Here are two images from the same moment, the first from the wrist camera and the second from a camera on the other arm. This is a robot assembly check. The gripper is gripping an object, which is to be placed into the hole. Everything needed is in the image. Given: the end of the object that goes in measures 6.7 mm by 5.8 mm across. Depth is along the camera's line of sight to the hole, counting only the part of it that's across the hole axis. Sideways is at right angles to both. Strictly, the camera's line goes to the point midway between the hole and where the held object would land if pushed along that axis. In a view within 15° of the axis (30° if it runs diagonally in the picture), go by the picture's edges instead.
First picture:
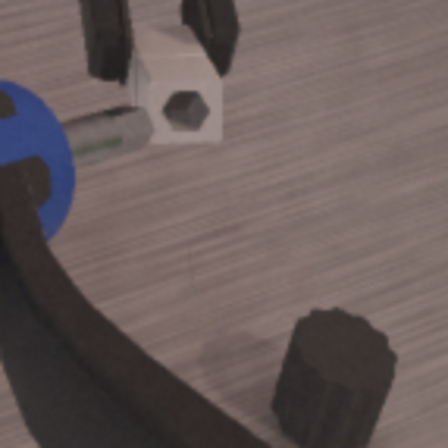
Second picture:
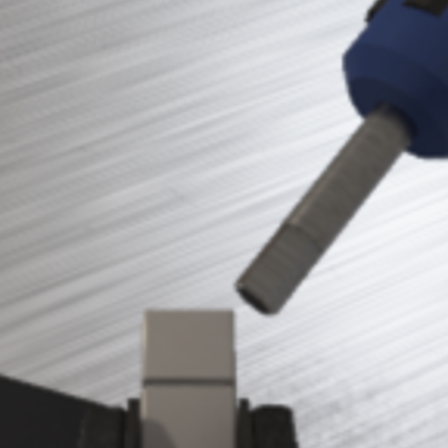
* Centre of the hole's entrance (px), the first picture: (185, 111)
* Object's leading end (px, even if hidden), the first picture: (136, 126)
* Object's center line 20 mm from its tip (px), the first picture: (61, 147)
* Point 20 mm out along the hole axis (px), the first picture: (215, 173)
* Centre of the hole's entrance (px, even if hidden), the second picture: (188, 331)
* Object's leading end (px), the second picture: (253, 301)
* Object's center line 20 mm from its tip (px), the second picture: (347, 182)
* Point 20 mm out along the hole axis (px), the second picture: (188, 197)
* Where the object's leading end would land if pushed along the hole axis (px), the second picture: (254, 331)
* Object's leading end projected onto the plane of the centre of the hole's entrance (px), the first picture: (131, 114)
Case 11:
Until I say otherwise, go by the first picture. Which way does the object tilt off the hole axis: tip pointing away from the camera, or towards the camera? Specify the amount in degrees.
29 degrees away
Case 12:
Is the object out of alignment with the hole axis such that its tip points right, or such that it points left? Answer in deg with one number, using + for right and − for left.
30
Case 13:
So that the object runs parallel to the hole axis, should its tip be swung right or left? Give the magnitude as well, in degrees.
30 degrees left
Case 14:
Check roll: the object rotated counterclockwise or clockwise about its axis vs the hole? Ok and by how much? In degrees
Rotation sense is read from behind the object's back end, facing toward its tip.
0 degrees
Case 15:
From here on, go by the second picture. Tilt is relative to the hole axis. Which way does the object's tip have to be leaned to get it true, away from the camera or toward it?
Toward
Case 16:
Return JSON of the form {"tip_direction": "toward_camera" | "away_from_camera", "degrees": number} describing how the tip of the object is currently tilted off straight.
{"tip_direction": "away_from_camera", "degrees": 14}
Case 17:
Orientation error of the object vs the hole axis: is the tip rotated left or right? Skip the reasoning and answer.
Left
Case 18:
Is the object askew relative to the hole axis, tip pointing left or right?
Left
